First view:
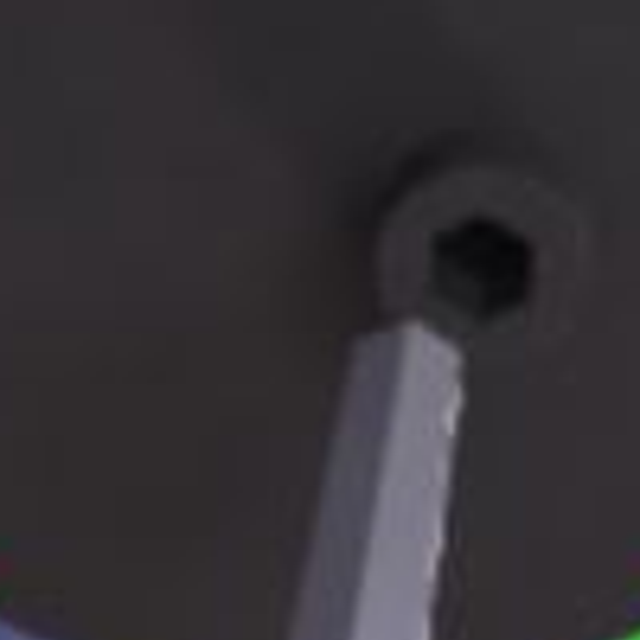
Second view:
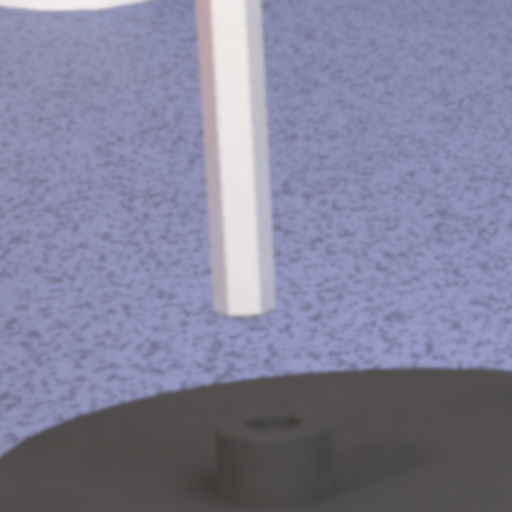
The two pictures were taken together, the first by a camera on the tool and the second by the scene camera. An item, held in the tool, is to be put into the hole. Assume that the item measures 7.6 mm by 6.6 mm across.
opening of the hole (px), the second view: [273, 421]
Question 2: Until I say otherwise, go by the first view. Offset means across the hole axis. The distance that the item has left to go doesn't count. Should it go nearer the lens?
Yes
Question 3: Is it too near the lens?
No
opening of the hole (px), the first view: [478, 270]
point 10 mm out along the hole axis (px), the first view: [471, 321]
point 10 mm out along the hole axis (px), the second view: [269, 341]
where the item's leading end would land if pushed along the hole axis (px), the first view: [419, 304]
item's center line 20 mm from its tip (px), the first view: [385, 497]
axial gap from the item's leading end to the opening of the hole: 12.9 mm
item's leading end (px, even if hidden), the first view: [407, 373]
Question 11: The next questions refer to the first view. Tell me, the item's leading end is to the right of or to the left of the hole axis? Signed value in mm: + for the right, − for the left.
-3.6
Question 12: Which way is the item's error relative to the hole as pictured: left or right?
Left
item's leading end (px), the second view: [245, 313]
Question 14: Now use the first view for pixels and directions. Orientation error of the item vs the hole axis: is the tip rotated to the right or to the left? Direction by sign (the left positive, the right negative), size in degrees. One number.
0
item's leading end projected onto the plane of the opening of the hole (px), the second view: [250, 414]
